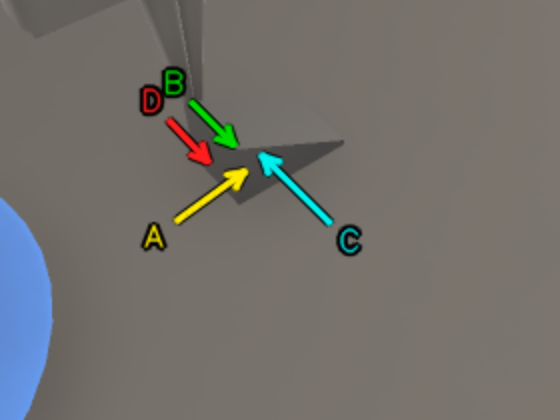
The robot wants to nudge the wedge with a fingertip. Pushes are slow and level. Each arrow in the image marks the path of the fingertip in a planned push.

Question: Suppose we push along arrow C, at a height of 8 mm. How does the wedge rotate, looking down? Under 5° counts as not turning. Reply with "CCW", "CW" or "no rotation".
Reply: no rotation
